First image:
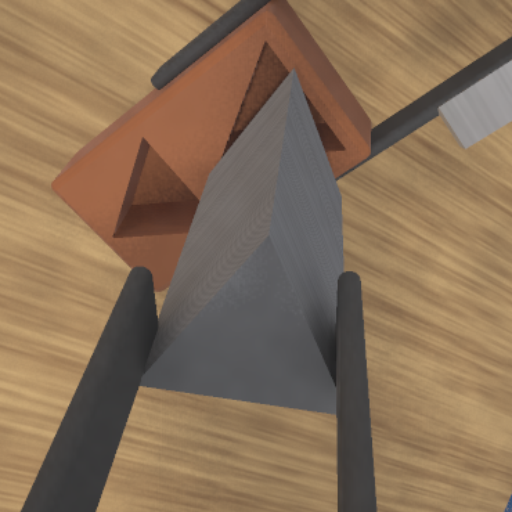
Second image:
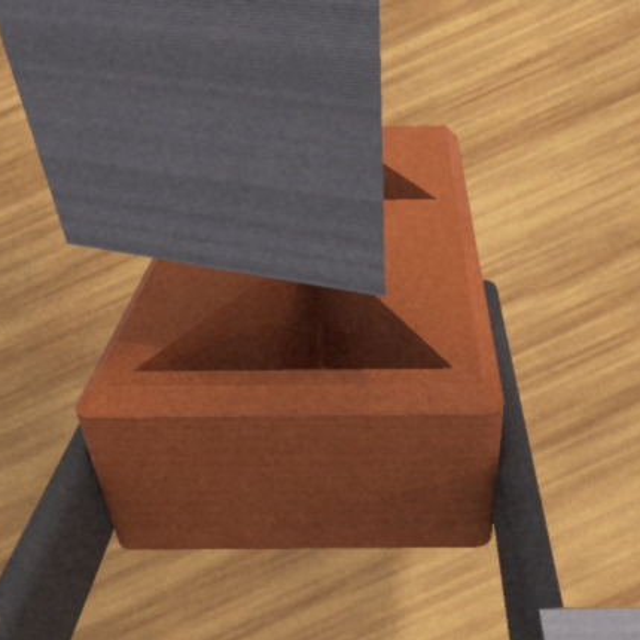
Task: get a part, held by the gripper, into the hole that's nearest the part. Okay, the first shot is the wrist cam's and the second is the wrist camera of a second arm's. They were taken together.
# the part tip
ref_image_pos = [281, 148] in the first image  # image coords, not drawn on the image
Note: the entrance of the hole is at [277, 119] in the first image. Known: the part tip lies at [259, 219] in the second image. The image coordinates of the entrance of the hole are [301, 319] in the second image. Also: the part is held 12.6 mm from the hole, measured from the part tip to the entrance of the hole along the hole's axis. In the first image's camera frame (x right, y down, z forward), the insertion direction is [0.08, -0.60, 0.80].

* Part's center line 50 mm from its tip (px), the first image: [266, 245]
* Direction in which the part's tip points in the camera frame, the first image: [0.02, -0.56, 0.83]
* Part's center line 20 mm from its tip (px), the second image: [232, 16]
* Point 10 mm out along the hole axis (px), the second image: [293, 239]
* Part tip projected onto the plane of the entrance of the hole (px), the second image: [272, 322]
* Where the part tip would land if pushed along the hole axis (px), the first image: [286, 128]

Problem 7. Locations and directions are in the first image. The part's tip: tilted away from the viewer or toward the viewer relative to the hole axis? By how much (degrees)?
Away, 3 deg

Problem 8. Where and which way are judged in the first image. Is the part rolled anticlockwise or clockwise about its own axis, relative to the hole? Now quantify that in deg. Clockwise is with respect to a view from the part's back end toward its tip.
Clockwise, 16 deg

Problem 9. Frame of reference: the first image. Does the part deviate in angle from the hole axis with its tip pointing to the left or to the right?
Left

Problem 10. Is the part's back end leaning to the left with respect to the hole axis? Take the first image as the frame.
No

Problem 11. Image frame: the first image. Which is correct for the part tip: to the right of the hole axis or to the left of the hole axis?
Right

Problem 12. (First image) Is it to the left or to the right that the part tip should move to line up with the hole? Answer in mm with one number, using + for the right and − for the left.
-3

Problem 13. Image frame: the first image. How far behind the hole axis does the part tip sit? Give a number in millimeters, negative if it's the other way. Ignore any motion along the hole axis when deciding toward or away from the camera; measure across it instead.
1

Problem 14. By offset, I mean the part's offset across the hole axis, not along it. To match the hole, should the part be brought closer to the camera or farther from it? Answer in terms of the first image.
Closer
